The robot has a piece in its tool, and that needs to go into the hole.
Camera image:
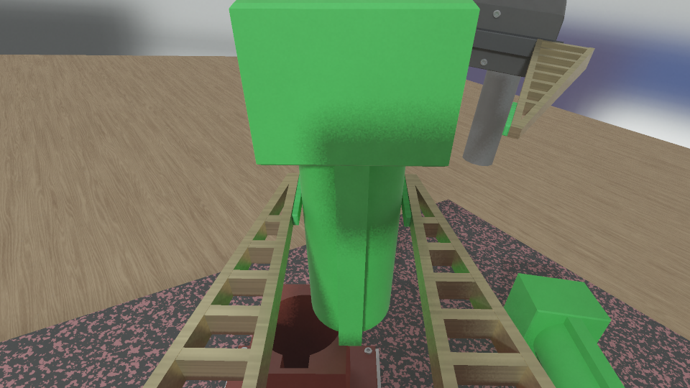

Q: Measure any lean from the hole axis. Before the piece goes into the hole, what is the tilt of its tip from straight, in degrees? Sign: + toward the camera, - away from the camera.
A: -11°

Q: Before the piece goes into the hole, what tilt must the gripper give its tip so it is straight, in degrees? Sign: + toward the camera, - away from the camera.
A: +11°

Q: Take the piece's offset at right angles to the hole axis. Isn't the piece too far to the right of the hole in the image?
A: Yes
